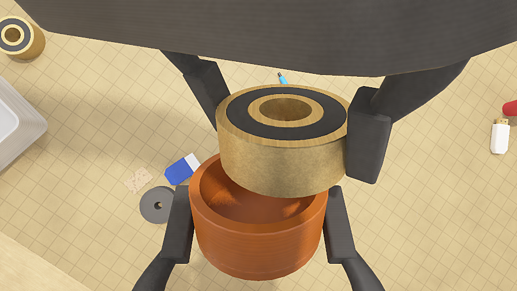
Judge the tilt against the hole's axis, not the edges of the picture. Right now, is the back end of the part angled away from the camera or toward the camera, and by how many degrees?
Toward the camera, 3.5 degrees
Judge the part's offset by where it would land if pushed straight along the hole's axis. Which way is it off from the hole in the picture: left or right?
Right
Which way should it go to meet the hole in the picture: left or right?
Left
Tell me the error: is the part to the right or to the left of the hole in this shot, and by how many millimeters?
To the right, 8.9 millimeters
